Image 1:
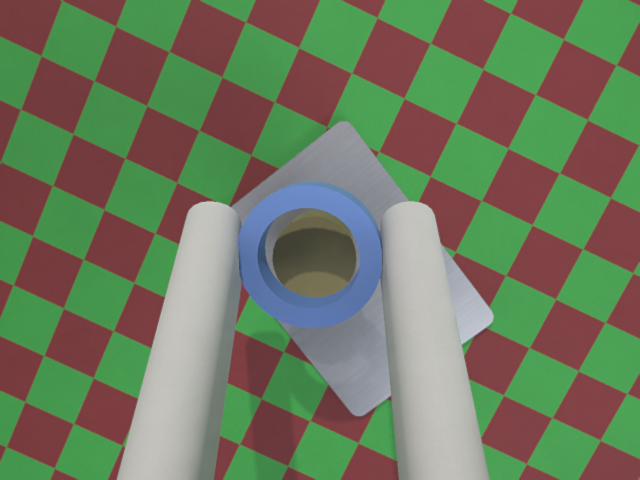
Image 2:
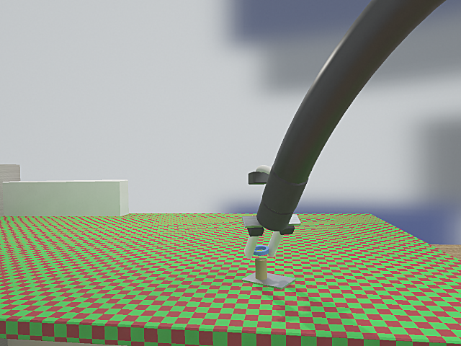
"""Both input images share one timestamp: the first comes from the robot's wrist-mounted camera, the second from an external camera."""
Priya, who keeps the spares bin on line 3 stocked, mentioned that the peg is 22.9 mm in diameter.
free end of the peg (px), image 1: (314, 258)
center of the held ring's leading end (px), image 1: (313, 250)
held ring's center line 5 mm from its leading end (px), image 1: (309, 256)
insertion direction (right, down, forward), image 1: [0.02, -0.12, 0.99]
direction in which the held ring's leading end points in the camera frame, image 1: [0.12, -0.24, 0.96]
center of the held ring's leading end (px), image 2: (260, 252)
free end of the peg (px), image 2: (260, 259)
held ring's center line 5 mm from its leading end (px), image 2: (260, 249)
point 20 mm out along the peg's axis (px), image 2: (260, 248)
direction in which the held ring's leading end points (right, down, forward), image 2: [0.08, 0.98, 0.16]
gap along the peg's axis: 1.25 cm
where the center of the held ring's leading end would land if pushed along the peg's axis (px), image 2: (260, 258)
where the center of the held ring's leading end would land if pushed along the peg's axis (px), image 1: (315, 244)

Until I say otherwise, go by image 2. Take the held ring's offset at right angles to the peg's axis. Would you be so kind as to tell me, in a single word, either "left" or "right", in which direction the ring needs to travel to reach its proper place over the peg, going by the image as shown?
right

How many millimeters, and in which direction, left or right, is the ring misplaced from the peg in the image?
1.2 mm, left

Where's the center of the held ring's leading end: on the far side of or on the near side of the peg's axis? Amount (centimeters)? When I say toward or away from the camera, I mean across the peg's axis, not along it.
0.37 cm to the far side

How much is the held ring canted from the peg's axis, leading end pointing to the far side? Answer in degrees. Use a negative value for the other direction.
8

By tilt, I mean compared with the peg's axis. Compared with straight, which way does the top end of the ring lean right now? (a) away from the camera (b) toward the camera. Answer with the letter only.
b
